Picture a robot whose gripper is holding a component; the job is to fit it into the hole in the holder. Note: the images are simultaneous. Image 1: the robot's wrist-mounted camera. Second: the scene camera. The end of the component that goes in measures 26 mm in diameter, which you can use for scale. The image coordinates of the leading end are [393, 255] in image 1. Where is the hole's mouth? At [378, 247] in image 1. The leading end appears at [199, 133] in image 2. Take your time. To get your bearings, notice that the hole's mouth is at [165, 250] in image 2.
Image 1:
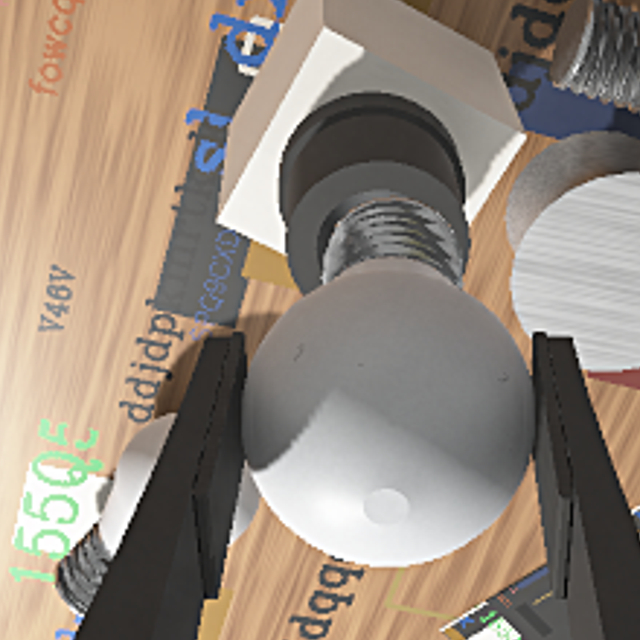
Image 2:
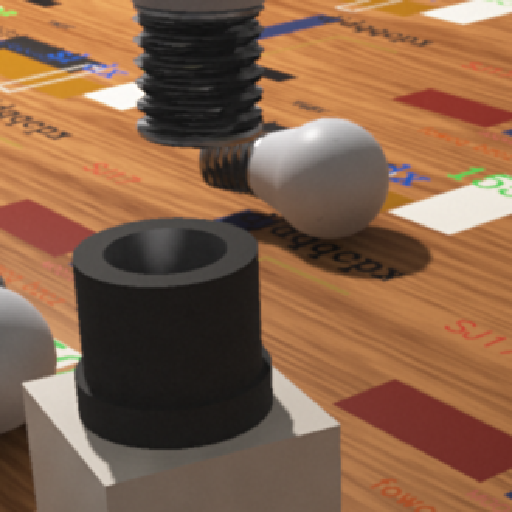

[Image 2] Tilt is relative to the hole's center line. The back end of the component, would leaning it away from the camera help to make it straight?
No
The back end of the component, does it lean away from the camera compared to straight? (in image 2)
Yes
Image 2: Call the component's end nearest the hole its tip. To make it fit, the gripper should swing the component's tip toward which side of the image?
Right
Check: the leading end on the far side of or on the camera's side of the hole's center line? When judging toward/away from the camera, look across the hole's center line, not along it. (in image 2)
Camera's side
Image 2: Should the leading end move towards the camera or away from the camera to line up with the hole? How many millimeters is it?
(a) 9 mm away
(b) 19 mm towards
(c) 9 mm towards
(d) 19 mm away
a
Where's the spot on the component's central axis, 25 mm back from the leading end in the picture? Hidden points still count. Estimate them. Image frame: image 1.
[391, 320]
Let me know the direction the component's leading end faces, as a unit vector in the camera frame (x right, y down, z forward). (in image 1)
[0.00, -0.50, 0.86]
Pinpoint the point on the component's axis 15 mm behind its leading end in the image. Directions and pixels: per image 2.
[199, 57]
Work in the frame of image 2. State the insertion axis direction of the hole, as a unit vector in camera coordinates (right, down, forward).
[0.04, 0.87, 0.48]
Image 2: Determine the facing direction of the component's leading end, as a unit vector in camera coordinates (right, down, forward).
[0.00, 0.90, 0.43]
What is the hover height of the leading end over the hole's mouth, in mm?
28
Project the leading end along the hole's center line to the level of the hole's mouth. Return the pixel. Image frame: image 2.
[206, 263]
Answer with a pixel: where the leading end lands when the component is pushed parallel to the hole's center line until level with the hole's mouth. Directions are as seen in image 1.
[385, 195]
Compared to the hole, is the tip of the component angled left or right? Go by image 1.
Right.
